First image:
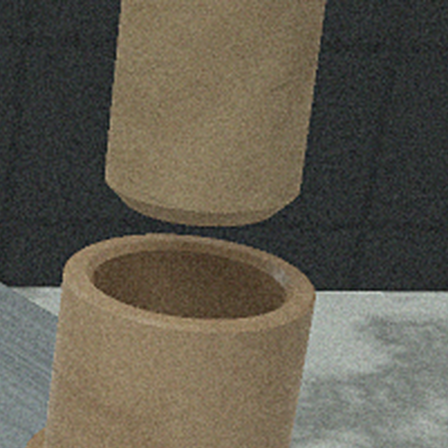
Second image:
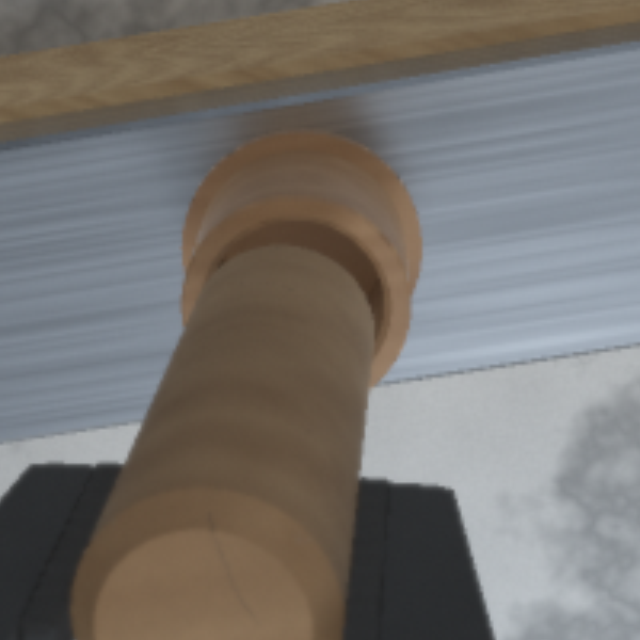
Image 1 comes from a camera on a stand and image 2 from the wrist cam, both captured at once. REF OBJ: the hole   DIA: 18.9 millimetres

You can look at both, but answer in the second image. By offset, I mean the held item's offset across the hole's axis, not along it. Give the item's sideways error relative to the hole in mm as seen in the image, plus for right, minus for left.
-1.0 mm
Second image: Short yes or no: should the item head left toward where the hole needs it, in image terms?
No
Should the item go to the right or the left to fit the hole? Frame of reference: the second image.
It should go to the right.
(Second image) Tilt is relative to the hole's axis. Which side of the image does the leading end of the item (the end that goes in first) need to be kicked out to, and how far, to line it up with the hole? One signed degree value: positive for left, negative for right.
2.8°
